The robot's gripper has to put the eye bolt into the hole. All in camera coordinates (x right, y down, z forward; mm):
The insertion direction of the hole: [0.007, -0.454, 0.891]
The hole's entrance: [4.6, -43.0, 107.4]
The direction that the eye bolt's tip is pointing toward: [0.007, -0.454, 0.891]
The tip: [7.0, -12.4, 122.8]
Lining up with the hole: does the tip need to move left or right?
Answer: Left
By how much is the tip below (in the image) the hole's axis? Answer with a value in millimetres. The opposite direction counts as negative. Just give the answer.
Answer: 34.2
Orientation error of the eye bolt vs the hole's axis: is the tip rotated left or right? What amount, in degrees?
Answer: 0°
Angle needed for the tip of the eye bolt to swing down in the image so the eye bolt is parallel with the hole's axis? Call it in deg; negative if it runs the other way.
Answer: 0
